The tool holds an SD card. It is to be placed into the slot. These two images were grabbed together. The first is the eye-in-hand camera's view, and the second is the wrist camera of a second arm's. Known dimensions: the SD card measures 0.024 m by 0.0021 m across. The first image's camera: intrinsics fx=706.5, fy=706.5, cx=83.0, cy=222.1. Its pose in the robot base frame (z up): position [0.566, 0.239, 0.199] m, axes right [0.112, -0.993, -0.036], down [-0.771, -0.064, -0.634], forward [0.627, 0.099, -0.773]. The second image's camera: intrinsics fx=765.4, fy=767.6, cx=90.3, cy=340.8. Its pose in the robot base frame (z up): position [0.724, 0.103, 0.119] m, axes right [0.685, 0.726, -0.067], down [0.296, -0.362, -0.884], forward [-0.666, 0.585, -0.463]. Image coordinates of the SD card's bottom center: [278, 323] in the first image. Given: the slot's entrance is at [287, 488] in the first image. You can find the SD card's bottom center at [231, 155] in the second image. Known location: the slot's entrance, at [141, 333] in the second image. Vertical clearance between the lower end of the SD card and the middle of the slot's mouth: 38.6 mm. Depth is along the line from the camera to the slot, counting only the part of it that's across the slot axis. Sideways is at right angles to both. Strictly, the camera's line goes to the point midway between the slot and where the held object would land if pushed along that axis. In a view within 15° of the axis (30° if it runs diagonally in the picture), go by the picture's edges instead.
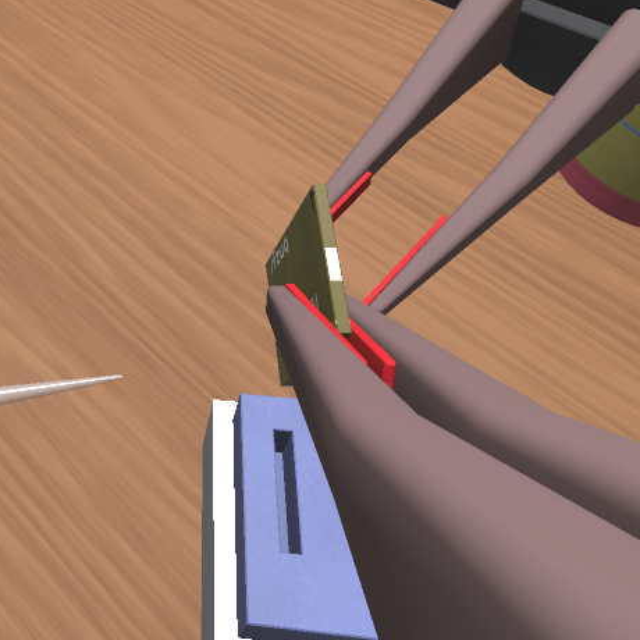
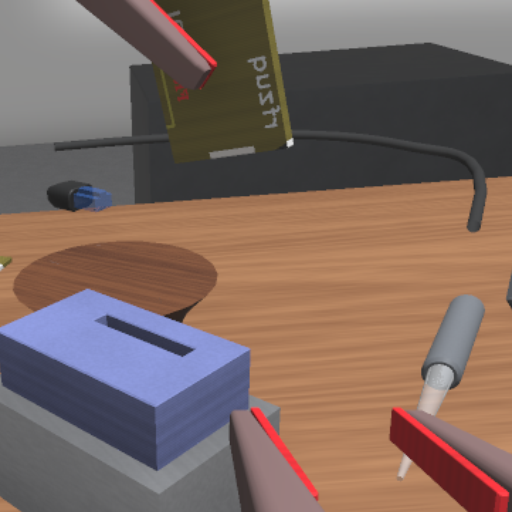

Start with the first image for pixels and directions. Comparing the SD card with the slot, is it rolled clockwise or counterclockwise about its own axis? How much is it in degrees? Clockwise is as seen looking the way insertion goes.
counterclockwise, 6°
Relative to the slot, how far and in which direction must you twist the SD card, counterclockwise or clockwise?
Twist it 6° clockwise.
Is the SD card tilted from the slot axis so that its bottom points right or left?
left
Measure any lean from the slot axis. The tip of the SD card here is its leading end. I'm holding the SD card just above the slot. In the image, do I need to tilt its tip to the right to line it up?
Yes
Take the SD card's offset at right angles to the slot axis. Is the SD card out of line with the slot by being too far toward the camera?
No
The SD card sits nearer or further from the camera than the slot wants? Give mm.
Further, 12.4 mm.
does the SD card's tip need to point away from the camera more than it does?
no
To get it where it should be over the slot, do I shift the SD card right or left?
right
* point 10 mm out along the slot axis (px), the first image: [296, 471]
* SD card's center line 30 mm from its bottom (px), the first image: [327, 260]
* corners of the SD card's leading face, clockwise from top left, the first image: [265, 264], [276, 264], [292, 387], [280, 387]
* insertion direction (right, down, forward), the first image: [0.04, 0.63, 0.77]
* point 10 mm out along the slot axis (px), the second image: [140, 290]
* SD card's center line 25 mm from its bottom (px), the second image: [201, 9]
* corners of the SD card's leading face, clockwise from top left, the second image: [174, 164], [181, 161], [293, 145], [287, 148]
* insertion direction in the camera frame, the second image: [0.07, 0.88, 0.46]
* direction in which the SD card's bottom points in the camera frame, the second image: [0.26, 0.90, 0.34]
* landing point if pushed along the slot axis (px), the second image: [227, 344]
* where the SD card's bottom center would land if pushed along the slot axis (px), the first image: [248, 411]
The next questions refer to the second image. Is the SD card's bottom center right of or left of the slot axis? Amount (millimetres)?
right, 17.7 mm
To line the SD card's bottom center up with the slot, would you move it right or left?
left
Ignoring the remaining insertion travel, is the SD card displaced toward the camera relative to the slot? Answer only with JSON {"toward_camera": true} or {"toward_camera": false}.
{"toward_camera": true}
